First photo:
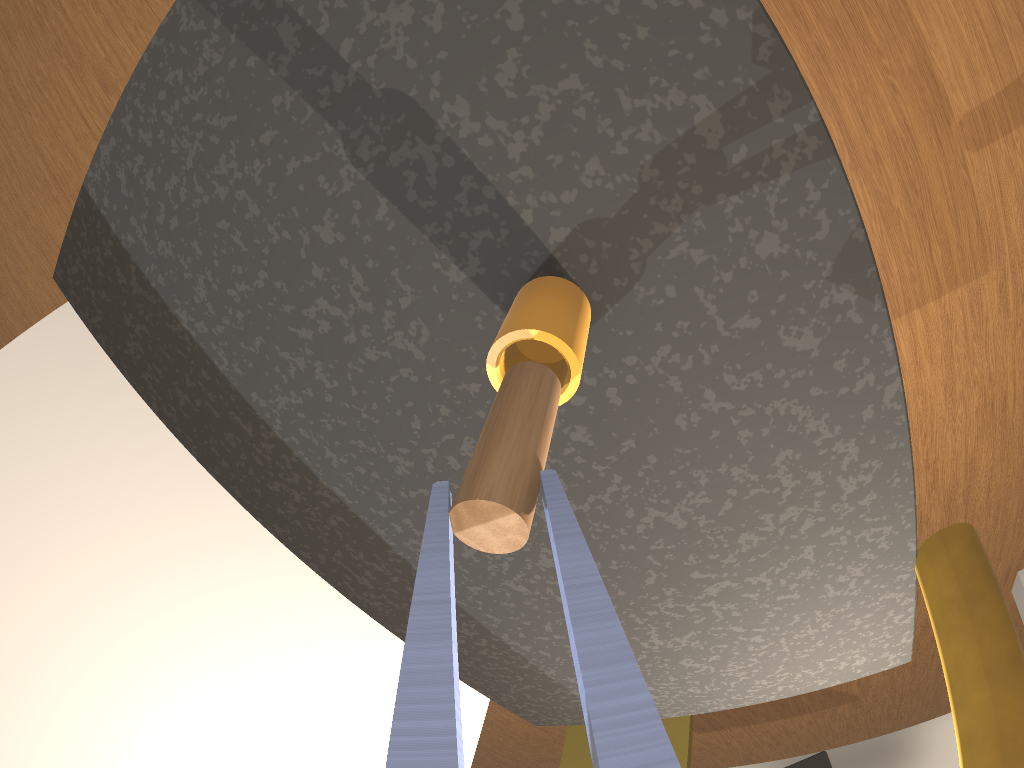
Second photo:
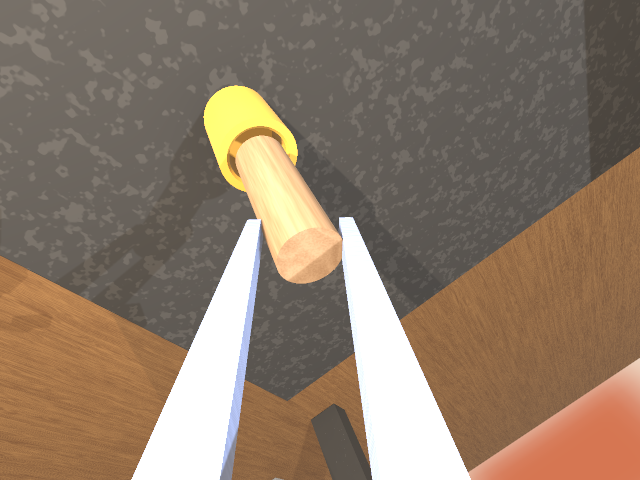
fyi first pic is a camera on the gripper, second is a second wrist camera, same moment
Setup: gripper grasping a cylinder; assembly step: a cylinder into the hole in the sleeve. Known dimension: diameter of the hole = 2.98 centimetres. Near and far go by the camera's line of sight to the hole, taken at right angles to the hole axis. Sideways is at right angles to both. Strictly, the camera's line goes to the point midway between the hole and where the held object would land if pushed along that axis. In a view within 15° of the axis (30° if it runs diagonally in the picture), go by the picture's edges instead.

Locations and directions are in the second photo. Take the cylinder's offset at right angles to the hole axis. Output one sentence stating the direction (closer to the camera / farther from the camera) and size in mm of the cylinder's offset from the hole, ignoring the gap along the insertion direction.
The cylinder is 2.6 mm closer to the camera.
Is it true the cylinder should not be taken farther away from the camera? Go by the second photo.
No
